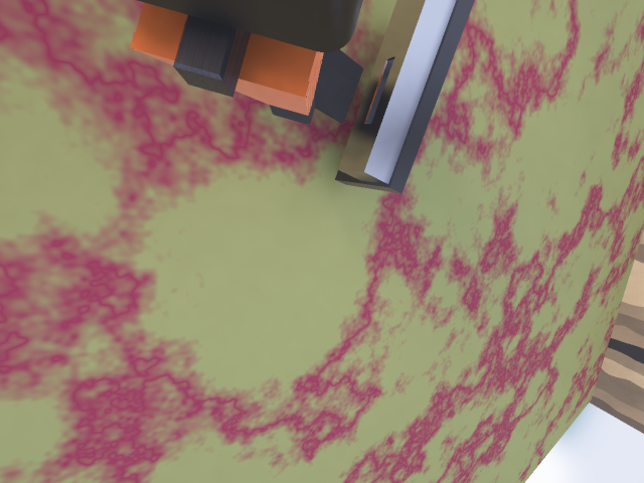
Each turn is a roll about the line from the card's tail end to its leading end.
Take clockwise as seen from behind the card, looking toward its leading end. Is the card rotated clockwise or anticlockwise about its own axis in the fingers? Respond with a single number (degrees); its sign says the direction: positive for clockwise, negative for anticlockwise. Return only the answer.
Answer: +9
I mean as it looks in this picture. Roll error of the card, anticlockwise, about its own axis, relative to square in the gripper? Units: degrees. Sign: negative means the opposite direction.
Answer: -9
